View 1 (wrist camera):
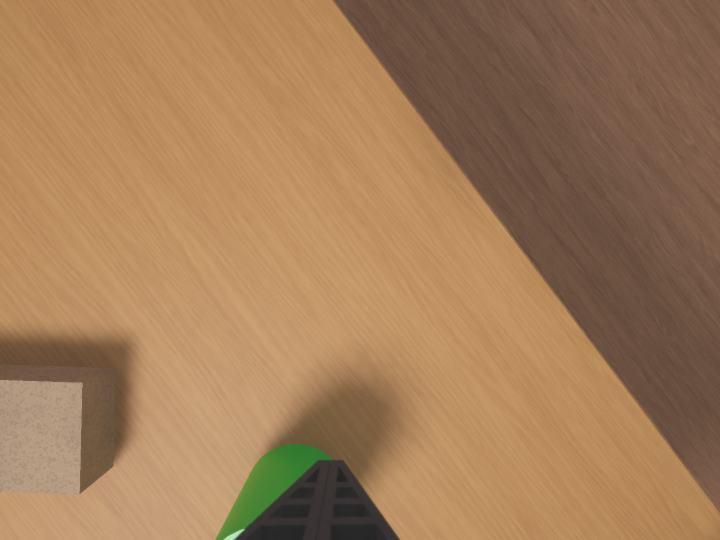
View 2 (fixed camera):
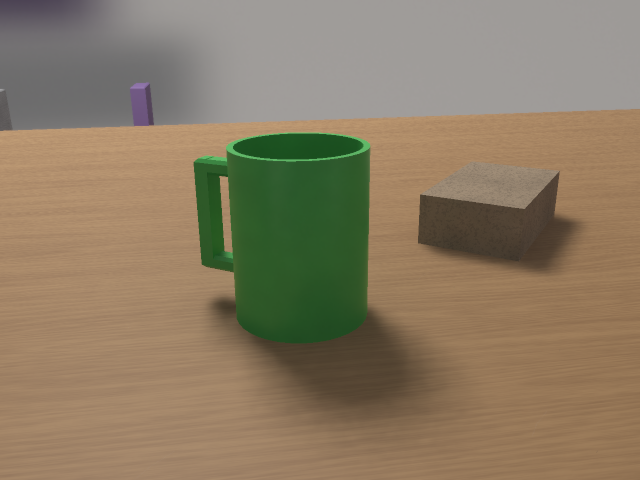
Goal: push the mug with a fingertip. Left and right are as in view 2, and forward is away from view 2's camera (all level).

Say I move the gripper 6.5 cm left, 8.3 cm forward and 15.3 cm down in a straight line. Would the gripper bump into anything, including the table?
Yes.
